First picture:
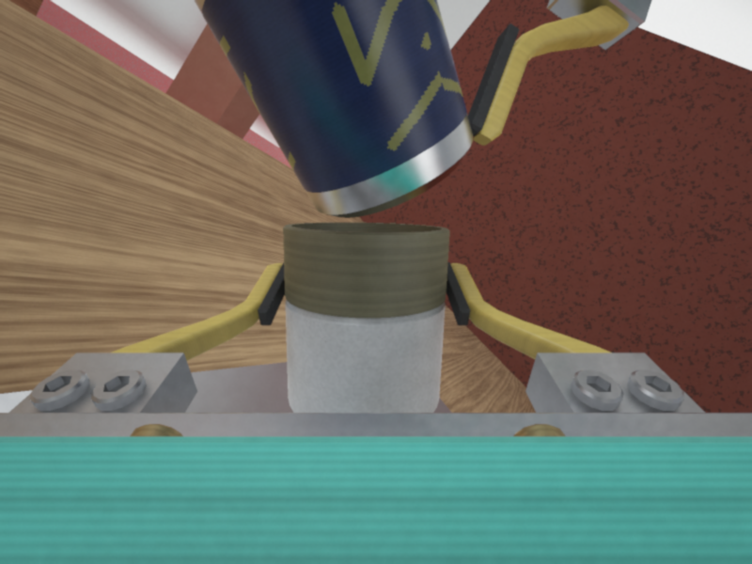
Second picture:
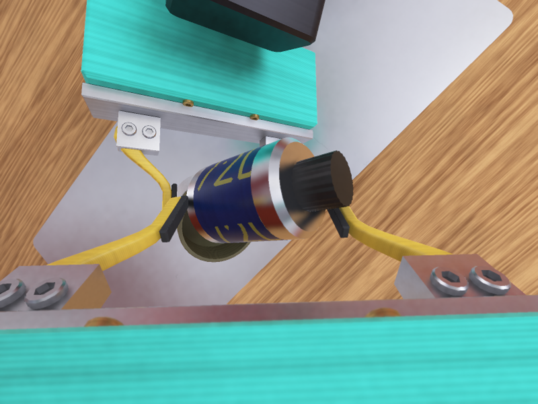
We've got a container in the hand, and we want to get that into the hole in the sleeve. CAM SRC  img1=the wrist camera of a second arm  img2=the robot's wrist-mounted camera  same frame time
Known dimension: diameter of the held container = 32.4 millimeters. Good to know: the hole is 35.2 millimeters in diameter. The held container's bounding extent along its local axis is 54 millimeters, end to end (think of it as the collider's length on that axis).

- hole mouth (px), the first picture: [367, 226]
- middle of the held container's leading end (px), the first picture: [392, 177]
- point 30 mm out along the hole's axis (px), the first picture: [369, 90]
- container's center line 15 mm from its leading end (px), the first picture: [359, 99]
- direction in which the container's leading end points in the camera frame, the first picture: [0.41, 0.76, 0.51]
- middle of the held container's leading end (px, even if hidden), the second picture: [217, 204]
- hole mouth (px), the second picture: [221, 224]
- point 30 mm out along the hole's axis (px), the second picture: [241, 250]
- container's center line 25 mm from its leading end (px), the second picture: [263, 194]
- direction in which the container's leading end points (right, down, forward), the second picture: [-0.78, 0.16, 0.60]
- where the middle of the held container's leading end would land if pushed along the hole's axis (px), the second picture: [212, 198]
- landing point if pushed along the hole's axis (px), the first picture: [391, 230]

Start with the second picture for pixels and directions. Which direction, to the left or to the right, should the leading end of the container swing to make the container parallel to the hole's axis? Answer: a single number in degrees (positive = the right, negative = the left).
28

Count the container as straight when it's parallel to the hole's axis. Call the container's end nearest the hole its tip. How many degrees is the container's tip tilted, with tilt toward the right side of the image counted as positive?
-28°

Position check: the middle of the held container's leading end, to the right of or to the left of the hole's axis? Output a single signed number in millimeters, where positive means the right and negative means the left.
-3

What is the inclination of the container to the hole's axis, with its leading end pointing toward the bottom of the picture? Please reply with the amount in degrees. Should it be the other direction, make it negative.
17

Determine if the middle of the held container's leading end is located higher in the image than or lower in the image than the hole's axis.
higher

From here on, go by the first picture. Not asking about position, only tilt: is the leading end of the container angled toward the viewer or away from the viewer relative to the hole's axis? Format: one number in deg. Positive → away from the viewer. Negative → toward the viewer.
24

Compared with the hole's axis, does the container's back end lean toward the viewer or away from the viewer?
toward
